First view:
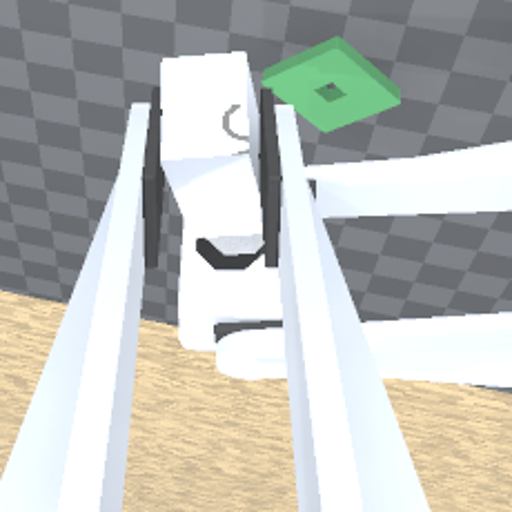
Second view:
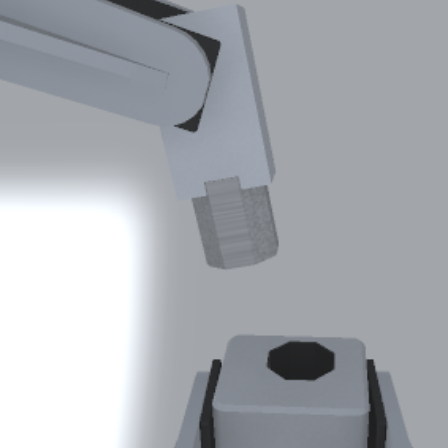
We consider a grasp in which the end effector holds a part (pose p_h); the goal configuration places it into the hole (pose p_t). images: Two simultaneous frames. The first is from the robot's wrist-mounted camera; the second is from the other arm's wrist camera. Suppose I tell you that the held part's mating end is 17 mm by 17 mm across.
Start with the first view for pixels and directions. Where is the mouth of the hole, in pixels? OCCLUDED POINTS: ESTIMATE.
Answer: [230, 239]
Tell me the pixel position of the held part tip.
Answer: [239, 219]
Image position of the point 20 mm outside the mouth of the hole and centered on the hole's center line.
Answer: [231, 196]
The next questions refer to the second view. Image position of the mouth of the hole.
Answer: [301, 360]
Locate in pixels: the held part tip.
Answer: [244, 256]
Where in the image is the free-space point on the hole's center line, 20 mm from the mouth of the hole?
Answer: [301, 293]
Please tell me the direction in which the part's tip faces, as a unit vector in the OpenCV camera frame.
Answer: [0.18, 0.93, 0.32]
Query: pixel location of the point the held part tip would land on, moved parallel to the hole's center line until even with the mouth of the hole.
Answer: [248, 362]
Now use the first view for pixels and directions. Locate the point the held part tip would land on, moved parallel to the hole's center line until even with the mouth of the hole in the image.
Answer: [236, 287]
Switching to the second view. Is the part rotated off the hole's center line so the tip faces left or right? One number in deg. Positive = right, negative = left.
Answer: 10
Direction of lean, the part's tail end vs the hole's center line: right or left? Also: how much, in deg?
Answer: 10 degrees left
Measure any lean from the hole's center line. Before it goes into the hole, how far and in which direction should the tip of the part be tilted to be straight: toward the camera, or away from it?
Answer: 9° away from the camera
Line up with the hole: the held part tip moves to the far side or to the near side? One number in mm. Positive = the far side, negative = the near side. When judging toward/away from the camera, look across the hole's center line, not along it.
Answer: 1
